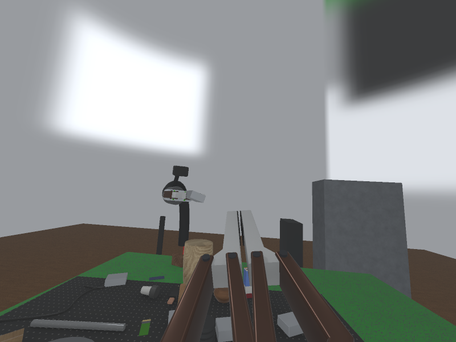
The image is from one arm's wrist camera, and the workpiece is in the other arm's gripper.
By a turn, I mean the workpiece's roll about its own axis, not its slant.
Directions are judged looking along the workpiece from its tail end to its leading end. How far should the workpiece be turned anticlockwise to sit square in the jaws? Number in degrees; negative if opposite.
-16
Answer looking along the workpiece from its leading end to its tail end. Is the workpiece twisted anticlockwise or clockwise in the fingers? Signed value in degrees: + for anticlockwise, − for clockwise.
-16
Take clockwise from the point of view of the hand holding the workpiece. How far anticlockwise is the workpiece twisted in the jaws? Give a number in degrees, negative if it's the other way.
16
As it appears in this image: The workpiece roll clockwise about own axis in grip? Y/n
yes
